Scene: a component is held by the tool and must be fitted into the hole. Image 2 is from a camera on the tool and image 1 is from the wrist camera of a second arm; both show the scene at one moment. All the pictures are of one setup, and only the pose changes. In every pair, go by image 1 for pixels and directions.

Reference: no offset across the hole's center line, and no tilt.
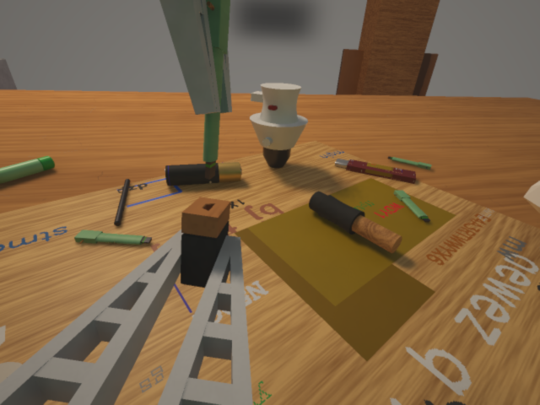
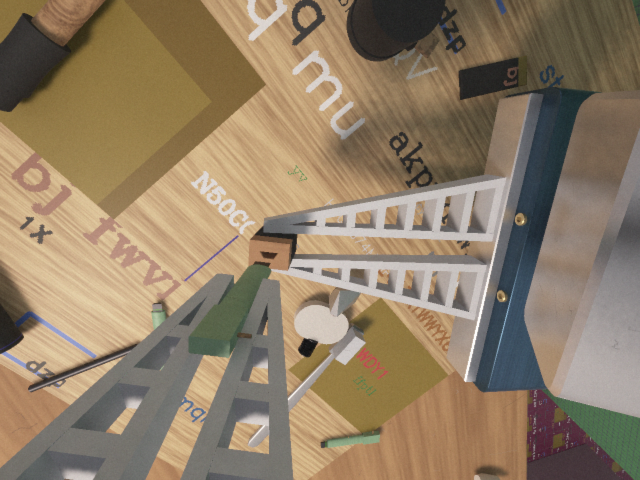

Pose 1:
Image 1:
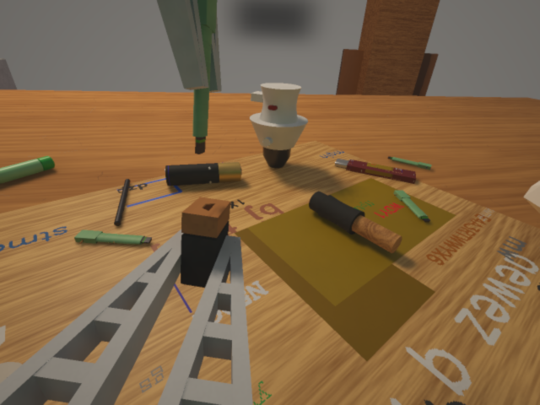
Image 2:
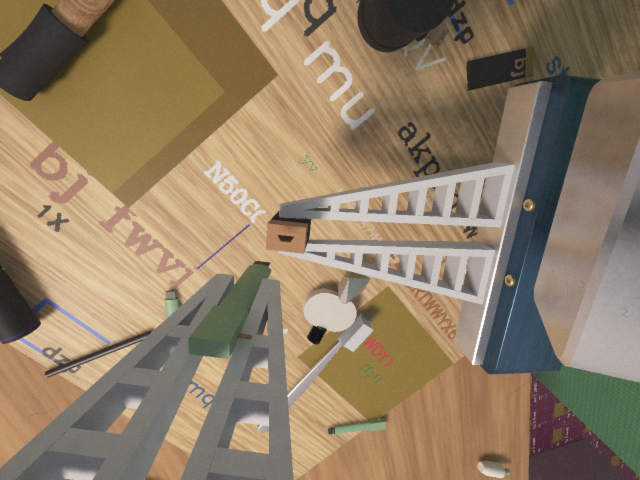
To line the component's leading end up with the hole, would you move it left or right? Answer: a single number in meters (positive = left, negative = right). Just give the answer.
-0.0032
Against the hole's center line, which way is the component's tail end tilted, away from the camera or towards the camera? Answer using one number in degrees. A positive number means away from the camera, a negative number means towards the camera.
0
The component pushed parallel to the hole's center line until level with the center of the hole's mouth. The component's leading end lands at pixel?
(197, 199)

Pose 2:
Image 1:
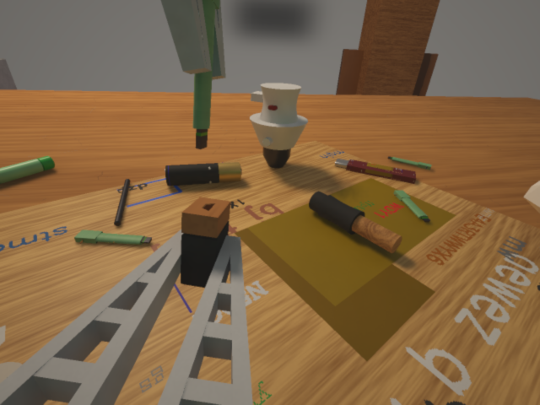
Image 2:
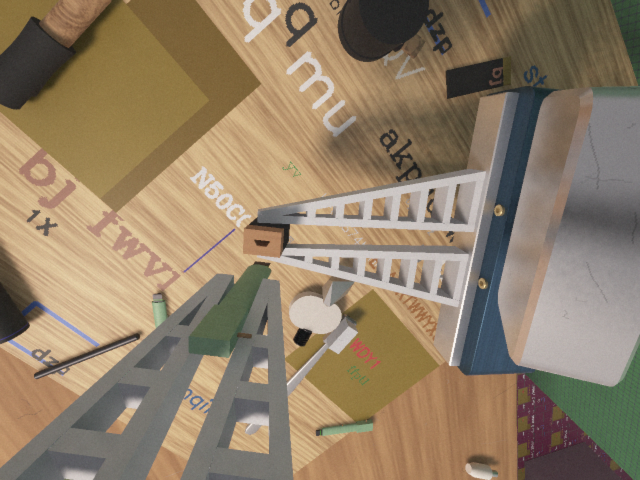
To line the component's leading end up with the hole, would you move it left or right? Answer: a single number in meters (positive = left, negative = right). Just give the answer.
-0.0027
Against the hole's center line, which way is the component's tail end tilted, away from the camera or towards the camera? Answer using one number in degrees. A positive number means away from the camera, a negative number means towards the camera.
0
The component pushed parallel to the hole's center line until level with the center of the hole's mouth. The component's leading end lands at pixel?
(198, 211)

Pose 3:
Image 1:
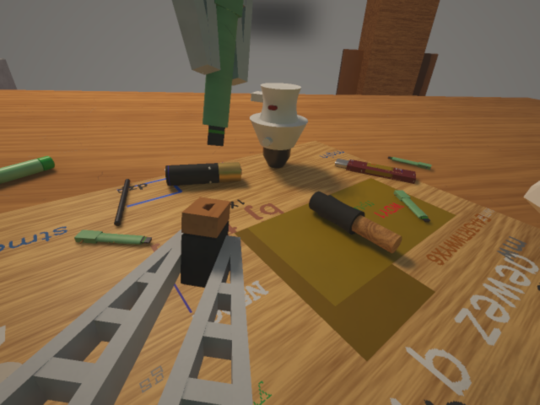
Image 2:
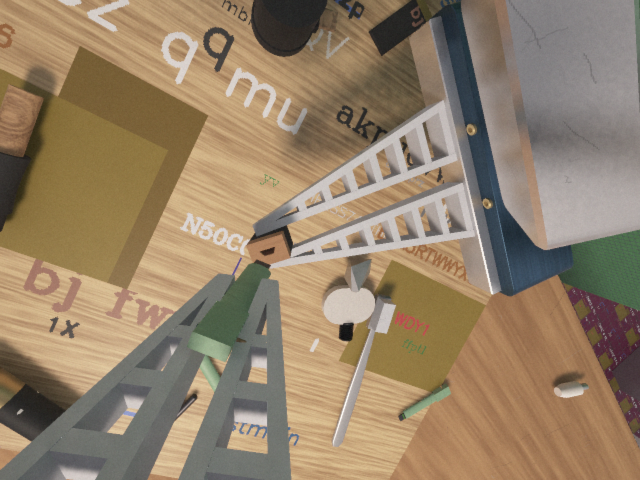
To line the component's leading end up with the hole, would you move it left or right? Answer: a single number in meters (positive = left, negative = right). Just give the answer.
0.0007
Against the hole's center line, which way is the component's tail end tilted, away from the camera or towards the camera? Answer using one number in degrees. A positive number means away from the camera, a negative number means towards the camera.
5
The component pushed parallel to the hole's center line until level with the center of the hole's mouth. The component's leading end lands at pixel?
(210, 207)
